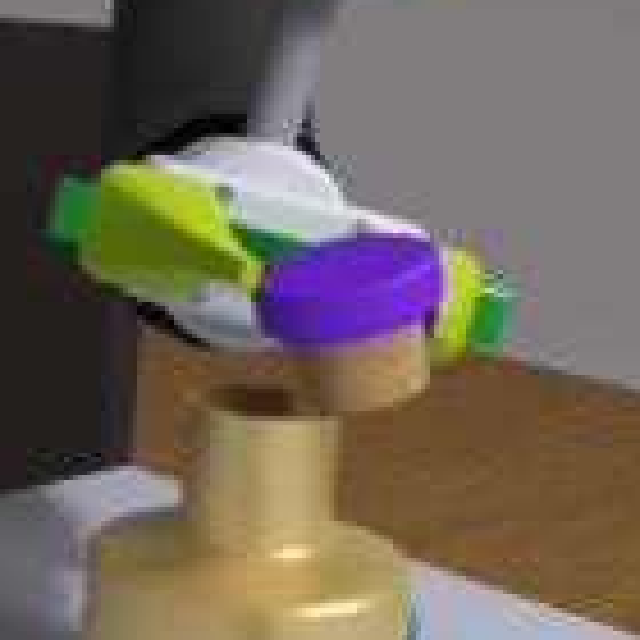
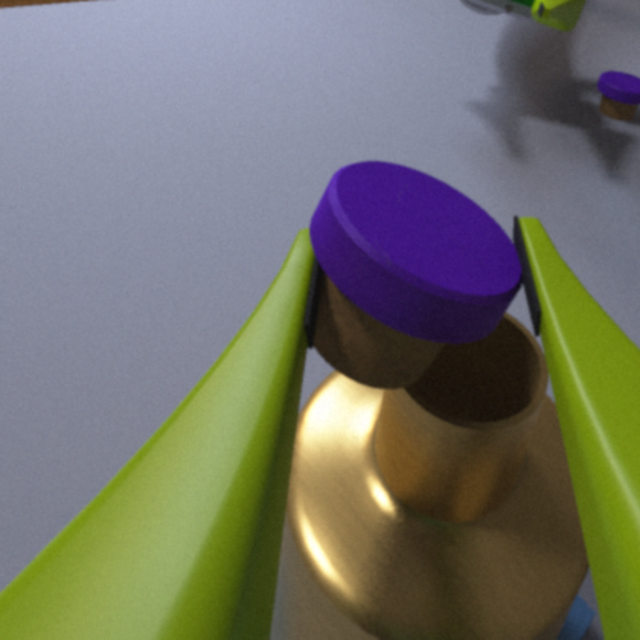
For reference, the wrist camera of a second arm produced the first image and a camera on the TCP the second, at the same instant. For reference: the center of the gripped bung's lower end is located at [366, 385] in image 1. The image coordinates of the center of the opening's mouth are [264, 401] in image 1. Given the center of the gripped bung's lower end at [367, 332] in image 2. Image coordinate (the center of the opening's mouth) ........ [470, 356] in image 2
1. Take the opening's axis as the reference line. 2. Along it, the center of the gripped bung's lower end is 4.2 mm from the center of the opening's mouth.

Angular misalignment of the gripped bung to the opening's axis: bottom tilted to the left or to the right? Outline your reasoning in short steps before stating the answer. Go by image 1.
Bottom at [366, 385]
20 mm back along its center line: [348, 293]
If it were straight, that would be at [377, 288]
The difference has a component of 28.6 px to the left
At about 5.08 px/mm, that's 28.6 / 5.08 = 5.6 mm
Its top leans asin(5.6 / 20) = 16° that way, so its bottom points to the right
=> right
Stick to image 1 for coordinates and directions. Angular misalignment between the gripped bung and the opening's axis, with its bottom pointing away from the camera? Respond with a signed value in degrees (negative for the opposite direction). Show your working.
If it were straight, the gripped bung would be seen about 78° from end-on
It's seen about 68° from end-on
Its top leans 78 - 68 = 10° nearer to the camera, so its bottom points further from the camera
=> 10
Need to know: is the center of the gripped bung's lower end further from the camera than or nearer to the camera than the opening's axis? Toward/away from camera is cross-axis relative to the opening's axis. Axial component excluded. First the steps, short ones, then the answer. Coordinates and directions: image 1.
Image 1: bottom at [366, 385], opening at [264, 401]
Image 2: bottom at [367, 332], opening at [470, 356]
Let g be the gap along the axis, d the offset away from image 1's camera, and s the offset to the right in image 1
s ≈ 19.9 mm
In image 1 it looks 5.0 mm out along the axis: 0.97 g + 0.23 d - 0.01 s = 5.0
In image 2 it looks -1.6 mm out along the axis: 0.68 g - 0.73 d - 0.06 s = -1.6
Solving: g = 4.3 mm, d = 4.5 mm
=> further
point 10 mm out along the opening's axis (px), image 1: [269, 352]
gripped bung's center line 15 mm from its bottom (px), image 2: [402, 270]
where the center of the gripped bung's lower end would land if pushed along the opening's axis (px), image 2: [364, 348]
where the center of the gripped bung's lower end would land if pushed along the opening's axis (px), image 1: [364, 406]
